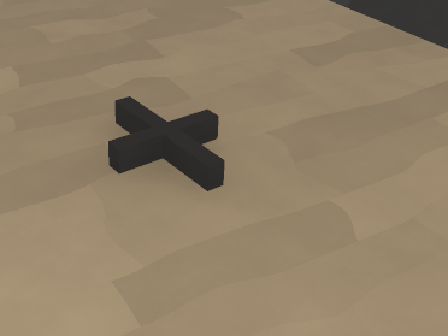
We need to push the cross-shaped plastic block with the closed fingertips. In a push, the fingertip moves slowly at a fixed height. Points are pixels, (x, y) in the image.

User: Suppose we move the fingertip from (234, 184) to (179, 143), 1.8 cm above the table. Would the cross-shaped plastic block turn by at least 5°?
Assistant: No.
